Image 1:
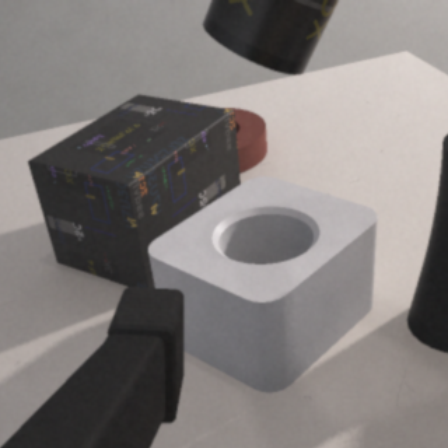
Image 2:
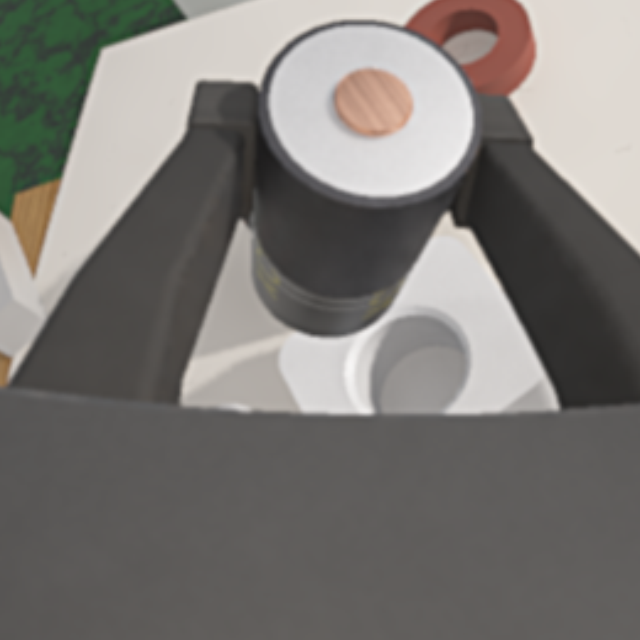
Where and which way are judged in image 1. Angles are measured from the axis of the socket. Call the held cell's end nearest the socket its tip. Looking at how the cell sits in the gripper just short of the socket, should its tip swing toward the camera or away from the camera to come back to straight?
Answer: Its tip should swing 3° away from the camera.
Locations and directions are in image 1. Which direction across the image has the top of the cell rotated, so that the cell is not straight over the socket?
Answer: Right
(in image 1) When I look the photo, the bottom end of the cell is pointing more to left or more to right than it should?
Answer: left
